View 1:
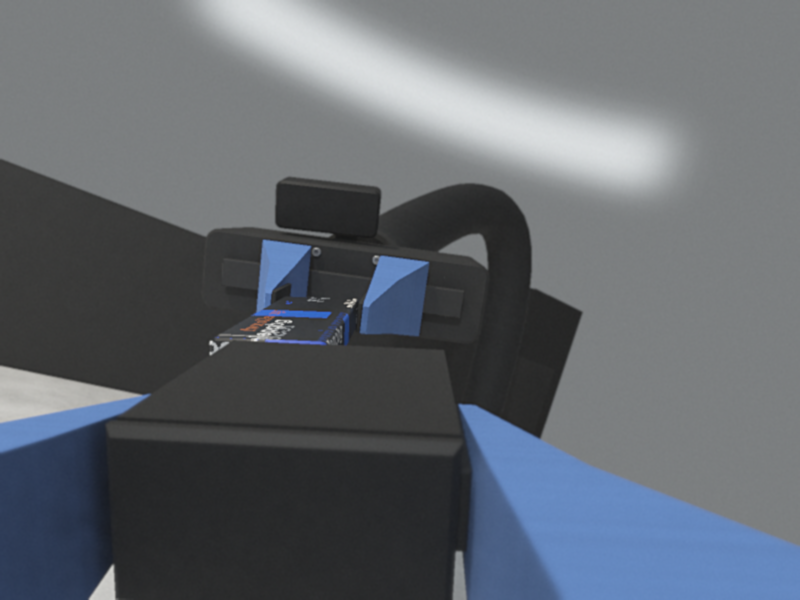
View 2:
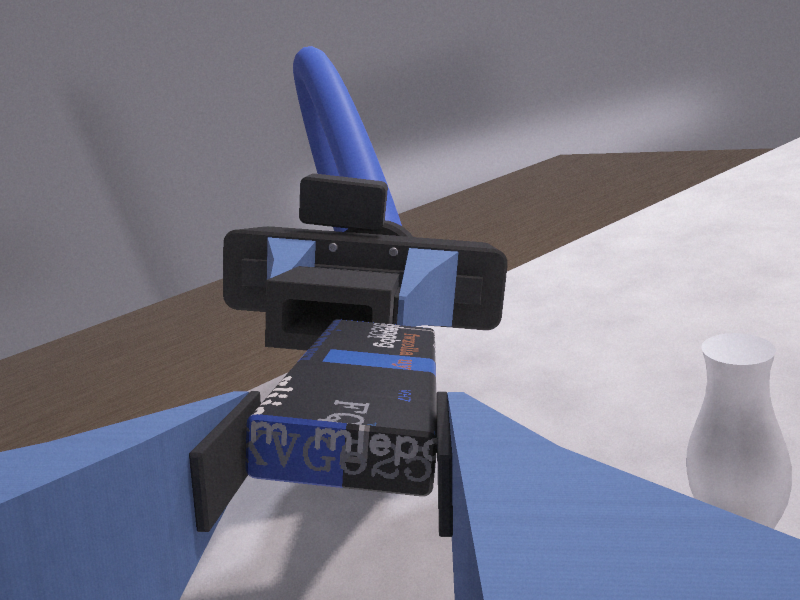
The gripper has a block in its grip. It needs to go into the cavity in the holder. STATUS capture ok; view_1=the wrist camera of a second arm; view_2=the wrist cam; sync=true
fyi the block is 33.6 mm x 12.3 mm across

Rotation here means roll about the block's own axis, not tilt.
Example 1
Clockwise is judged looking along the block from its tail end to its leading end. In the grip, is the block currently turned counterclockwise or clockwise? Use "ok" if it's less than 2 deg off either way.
Clockwise
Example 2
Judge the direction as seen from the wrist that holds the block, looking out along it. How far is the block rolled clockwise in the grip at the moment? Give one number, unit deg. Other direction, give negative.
5.8
